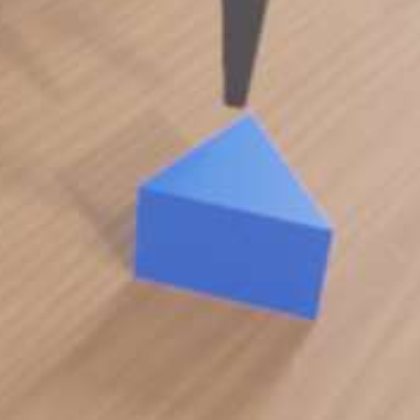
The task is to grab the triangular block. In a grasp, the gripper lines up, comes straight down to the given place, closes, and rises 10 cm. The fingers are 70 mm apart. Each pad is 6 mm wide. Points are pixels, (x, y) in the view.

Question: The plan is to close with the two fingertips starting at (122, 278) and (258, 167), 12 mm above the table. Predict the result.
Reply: It's held firmly, and lifts cleanly.
